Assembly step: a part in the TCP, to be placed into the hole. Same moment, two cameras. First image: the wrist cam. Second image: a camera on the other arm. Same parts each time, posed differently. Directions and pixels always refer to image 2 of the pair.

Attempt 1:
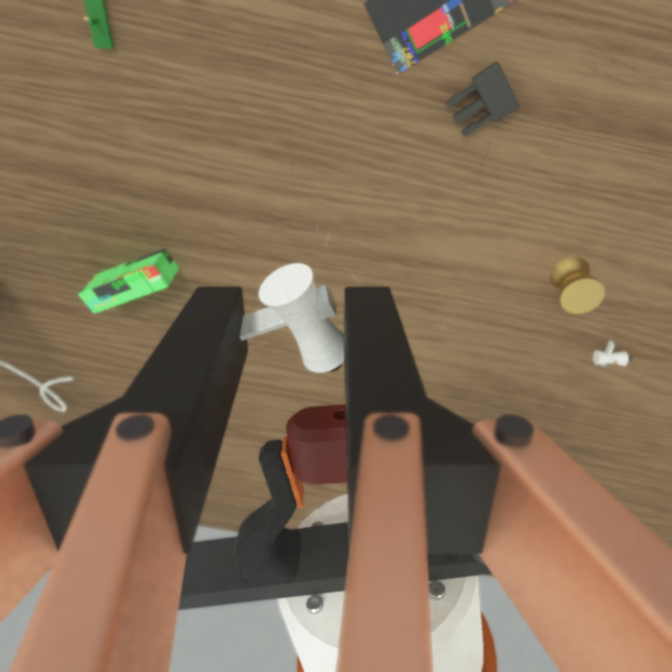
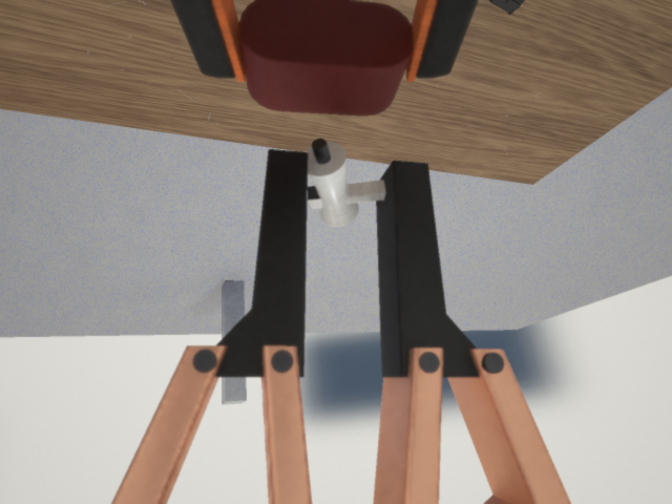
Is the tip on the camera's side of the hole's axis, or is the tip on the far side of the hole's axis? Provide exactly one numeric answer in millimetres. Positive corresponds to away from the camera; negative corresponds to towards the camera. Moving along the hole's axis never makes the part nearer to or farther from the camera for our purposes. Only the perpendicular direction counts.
-3
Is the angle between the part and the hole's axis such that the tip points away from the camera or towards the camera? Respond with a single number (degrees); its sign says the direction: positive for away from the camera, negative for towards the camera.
15
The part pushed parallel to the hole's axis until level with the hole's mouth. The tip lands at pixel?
(324, 101)
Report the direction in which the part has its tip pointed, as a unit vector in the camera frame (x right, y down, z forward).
[-0.19, -0.53, -0.82]

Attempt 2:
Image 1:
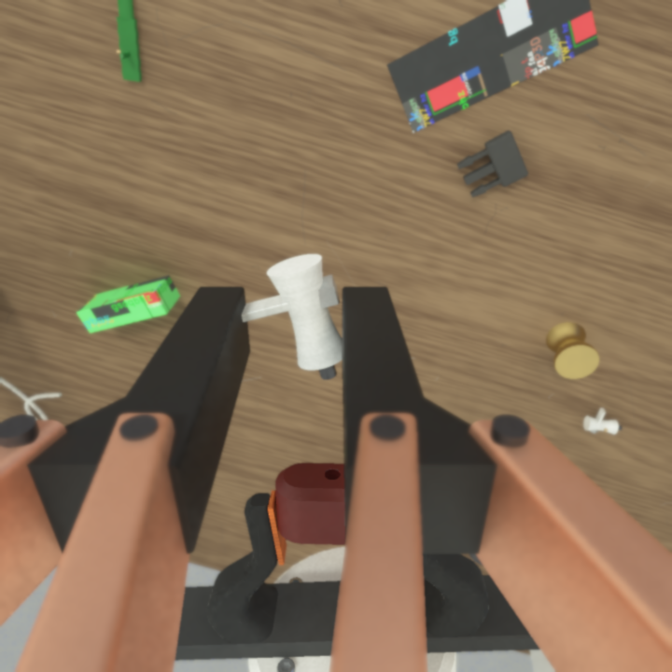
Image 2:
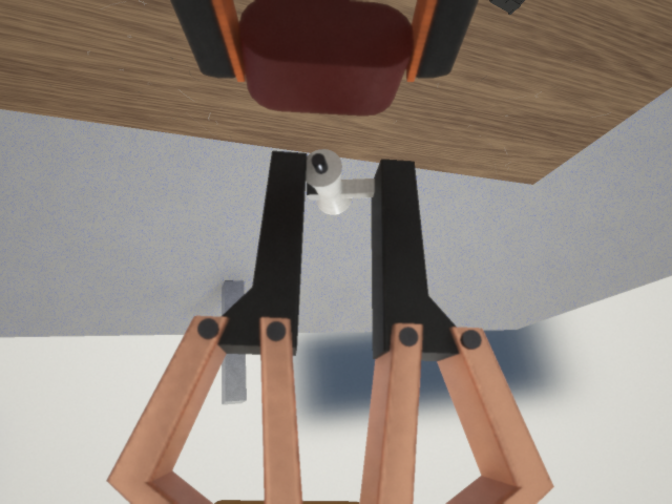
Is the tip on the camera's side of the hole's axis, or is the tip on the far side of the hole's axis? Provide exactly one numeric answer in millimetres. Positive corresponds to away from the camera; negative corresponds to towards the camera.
-1
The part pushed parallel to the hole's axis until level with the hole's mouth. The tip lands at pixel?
(327, 92)
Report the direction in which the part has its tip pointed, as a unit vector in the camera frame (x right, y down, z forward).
[-0.17, -0.28, -0.94]

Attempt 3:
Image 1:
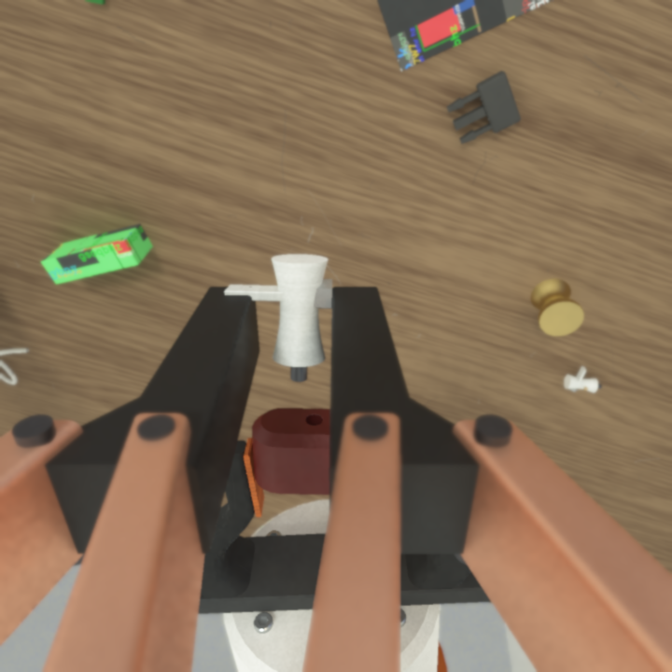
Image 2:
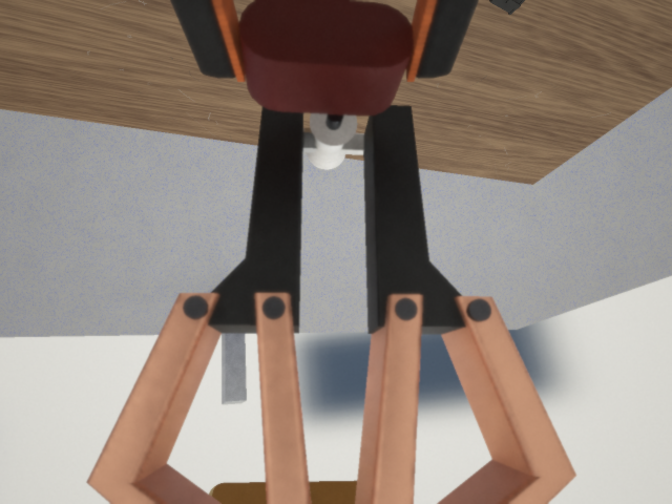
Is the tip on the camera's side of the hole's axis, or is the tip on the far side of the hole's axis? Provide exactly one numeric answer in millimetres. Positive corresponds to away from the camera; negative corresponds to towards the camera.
1
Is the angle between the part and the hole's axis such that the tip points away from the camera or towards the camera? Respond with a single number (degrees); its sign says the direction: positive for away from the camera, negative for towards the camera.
-11
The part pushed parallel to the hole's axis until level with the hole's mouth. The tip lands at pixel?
(341, 85)
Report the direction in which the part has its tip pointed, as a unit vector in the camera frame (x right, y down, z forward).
[0.10, -0.08, -0.99]

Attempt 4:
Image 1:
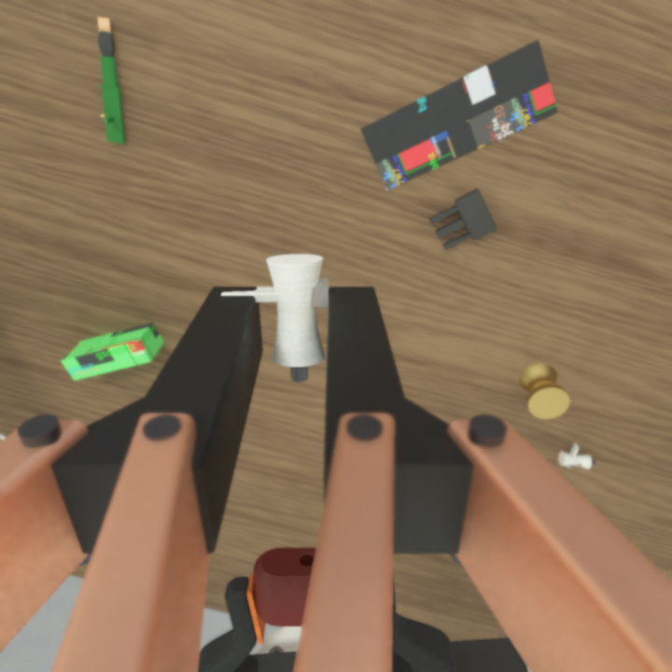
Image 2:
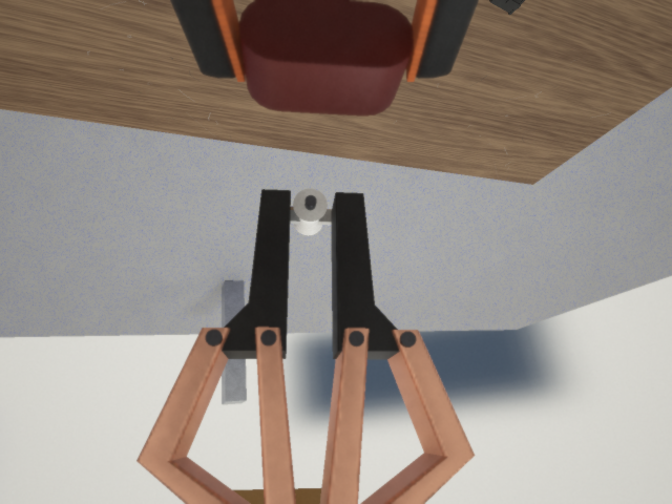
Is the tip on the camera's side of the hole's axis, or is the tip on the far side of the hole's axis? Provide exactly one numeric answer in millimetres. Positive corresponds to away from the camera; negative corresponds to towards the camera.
-1
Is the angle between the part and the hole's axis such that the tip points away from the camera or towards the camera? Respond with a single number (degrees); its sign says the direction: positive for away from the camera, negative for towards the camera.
-6
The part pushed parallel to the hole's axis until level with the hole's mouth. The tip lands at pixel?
(325, 94)
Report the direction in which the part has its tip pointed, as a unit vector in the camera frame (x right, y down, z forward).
[0.08, -0.19, -0.98]
